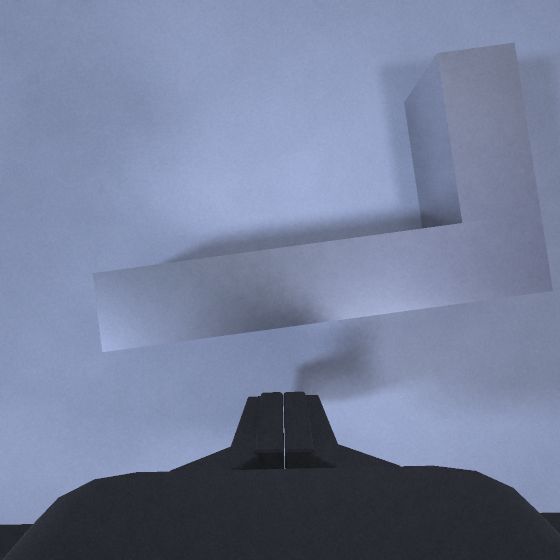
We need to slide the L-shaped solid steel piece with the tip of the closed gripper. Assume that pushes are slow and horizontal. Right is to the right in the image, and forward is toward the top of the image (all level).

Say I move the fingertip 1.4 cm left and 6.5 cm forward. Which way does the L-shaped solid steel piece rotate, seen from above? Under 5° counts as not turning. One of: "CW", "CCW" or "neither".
CW

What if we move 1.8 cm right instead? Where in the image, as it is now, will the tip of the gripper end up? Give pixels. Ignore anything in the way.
[336, 412]

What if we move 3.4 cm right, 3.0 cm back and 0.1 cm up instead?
[387, 506]
